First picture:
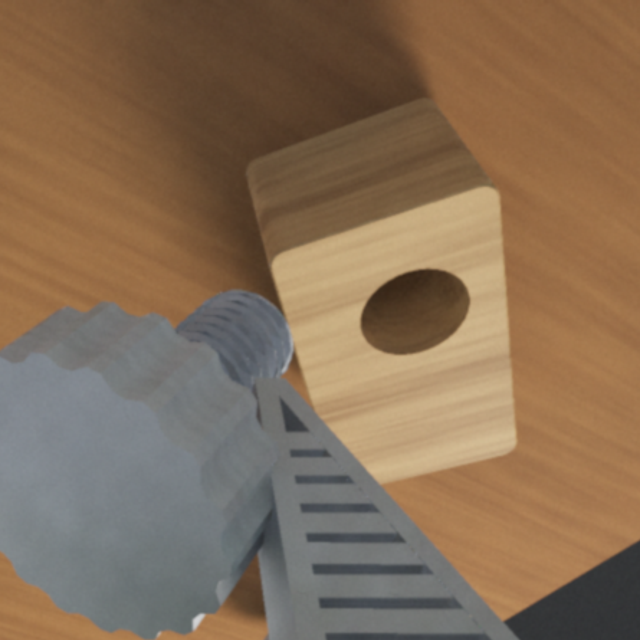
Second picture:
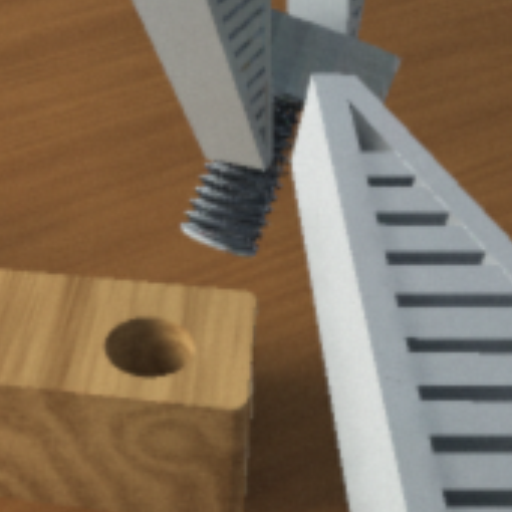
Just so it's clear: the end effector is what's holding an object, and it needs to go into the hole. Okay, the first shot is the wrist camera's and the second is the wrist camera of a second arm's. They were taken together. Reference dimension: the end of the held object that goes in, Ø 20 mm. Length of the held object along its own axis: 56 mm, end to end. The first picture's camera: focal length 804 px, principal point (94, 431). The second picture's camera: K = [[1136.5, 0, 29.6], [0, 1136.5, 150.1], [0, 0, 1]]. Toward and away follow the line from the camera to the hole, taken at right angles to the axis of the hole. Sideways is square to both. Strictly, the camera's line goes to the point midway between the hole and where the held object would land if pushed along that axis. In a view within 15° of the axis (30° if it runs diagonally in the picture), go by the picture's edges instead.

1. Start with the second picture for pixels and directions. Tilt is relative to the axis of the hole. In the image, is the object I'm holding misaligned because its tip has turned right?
No

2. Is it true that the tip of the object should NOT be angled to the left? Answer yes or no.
yes

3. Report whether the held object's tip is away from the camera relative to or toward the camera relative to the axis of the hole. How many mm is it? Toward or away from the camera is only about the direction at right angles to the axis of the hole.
away, 30 mm

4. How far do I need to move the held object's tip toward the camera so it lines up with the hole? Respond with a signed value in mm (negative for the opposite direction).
30

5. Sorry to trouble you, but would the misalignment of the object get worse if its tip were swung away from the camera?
No

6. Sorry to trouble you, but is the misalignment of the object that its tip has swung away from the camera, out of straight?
No

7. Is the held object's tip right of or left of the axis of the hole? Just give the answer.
right

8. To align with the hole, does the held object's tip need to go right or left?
left
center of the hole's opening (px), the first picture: (414, 313)
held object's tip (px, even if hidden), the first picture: (245, 336)
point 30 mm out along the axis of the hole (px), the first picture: (462, 420)
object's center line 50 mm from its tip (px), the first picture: (98, 483)
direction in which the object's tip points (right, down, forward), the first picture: [0.55, -0.50, 0.67]
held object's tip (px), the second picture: (217, 242)
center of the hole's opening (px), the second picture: (149, 346)
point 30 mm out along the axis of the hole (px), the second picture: (148, 239)
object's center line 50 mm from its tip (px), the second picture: (292, 49)
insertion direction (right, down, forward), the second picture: [0.06, 0.85, 0.52]
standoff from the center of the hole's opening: 8 mm
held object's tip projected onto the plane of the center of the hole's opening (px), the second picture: (216, 267)
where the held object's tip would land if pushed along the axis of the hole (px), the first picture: (240, 312)

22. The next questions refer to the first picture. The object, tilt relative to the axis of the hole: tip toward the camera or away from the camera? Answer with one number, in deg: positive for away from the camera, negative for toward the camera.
21

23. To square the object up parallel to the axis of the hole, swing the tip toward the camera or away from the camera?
toward
